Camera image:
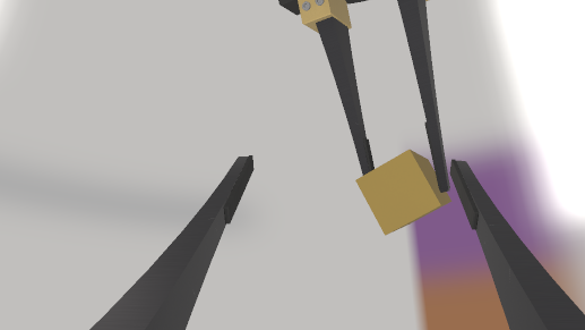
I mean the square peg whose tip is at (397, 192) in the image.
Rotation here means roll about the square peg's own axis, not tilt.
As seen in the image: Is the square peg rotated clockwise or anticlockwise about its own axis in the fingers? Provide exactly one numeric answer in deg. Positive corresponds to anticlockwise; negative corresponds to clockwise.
+17

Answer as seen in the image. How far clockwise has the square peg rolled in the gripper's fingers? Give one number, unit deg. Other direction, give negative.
-17

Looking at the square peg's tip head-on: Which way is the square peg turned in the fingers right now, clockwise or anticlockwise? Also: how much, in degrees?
Anticlockwise, 17°
